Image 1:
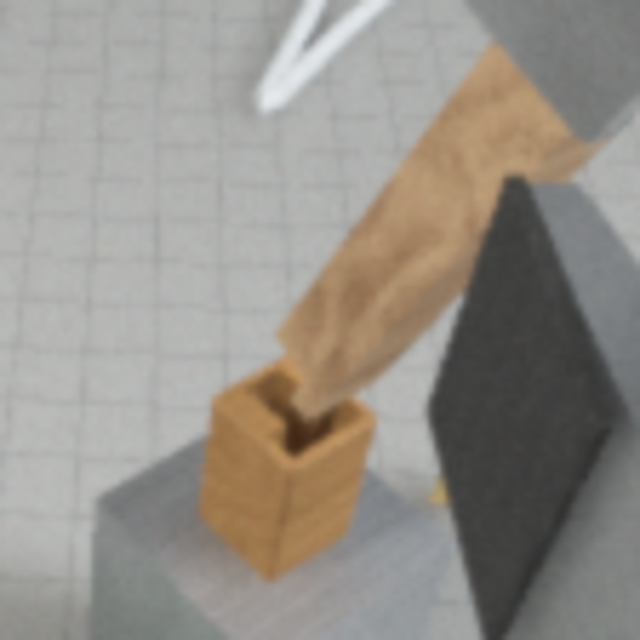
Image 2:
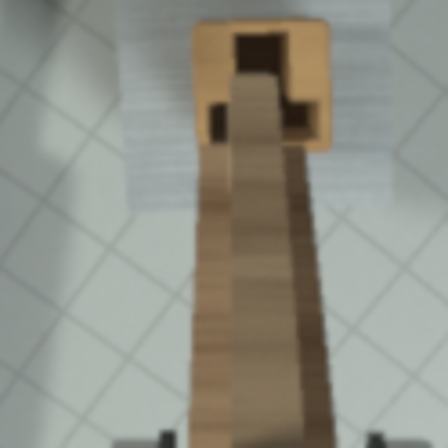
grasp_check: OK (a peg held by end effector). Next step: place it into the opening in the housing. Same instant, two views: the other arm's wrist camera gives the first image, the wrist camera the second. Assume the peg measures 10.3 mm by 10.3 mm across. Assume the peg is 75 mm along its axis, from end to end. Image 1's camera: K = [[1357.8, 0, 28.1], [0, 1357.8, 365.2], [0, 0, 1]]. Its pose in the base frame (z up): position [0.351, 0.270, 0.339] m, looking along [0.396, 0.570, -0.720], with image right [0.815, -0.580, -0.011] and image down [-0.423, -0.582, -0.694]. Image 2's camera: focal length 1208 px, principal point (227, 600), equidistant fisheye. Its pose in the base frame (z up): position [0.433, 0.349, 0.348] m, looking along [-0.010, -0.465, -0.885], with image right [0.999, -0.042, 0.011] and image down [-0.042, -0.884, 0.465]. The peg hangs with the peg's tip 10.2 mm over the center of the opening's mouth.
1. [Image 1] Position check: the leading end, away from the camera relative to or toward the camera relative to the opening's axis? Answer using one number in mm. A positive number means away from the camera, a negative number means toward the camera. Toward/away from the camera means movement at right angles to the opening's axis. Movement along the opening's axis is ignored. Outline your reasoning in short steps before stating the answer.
Leading end at (314, 365), opening at (295, 406)
Gap along the axis ≈ 10.2 mm
Pushed straight in, it lands at (302, 425)
Its miss has a component of 18.0 px toward the camera
Scale that way ≈ 6.25 px/mm
Offset = 18.0 / 6.25 = 2.9 mm
Answer: -2.9
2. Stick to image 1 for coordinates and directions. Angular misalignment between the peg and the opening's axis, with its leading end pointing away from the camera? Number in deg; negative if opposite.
14
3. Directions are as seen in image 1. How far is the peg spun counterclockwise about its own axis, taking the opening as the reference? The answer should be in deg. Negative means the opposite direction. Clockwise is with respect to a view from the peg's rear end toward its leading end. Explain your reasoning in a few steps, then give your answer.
Across its leading end, its midline runs from (288, 328) to (341, 402)
Matched to the opening, that would run from (286, 328) to (342, 401)
So it's rolled about 2° clockwise
Answer: -2
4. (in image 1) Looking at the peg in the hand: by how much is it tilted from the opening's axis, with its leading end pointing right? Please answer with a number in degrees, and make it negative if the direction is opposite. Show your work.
Leading end at (314, 365)
30 mm back along its center line: (433, 223)
If it were straight, that would be at (358, 145)
The difference has a component of 86.7 px right
At about 11.02 px/mm, that's 86.7 / 11.02 = 7.9 mm
Its rear end leans asin(7.9 / 30) = 15° that way, so its leading end points left
Answer: -15
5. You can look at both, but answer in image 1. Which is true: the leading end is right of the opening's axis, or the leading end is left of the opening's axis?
Right
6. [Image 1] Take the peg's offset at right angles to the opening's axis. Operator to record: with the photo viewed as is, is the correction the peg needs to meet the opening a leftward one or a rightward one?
Leftward
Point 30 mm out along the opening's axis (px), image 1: (333, 208)
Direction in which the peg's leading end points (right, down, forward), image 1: [-0.18, 0.43, 0.88]
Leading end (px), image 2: (252, 122)
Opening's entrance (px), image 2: (262, 87)
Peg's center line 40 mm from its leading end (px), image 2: (262, 377)
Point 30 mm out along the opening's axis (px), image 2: (277, 110)
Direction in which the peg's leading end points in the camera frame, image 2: [0.00, -0.75, 0.66]
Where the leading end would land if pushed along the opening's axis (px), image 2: (249, 113)
